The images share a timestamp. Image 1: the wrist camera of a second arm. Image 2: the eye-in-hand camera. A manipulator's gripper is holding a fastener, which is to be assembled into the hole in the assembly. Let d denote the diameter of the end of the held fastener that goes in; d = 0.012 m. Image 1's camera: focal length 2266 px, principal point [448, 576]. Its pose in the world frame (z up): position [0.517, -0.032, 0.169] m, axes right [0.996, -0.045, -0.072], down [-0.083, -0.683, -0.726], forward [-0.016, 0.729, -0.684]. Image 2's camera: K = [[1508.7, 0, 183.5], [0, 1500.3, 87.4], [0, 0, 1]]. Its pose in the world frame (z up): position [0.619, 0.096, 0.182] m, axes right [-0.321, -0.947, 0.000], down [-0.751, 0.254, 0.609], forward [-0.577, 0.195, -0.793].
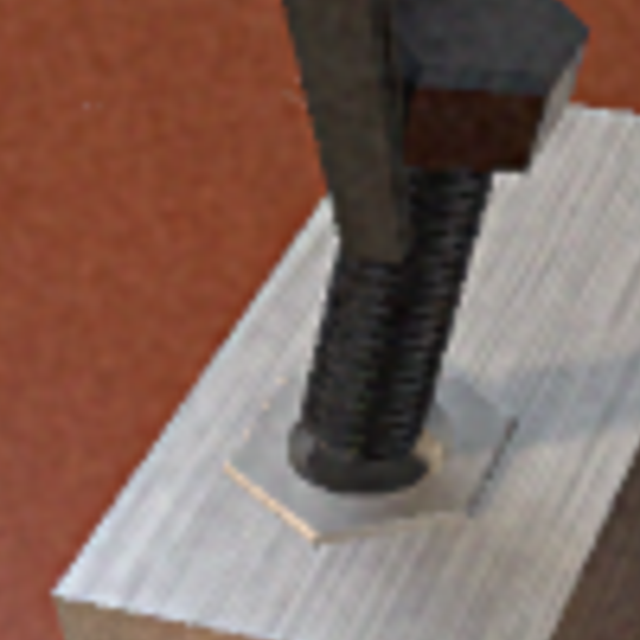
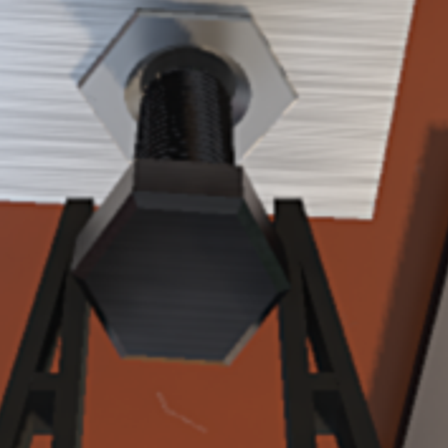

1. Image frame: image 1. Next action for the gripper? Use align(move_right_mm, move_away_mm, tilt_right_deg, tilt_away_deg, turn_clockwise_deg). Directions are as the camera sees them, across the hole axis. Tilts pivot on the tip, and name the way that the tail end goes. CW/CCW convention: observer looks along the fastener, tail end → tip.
align(0.7, -0.6, -15, 6, 0)
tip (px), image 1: [361, 423]
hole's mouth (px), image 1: [370, 440]
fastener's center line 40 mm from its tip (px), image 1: [448, 75]
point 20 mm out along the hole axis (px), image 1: [349, 267]
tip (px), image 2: [185, 108]
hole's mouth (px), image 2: [187, 94]
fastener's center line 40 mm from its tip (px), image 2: [181, 254]
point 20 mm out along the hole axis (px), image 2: [188, 200]
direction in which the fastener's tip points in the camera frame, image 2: [0.01, -0.36, 0.93]
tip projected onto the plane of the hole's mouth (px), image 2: [185, 100]
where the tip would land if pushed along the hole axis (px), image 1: [363, 437]
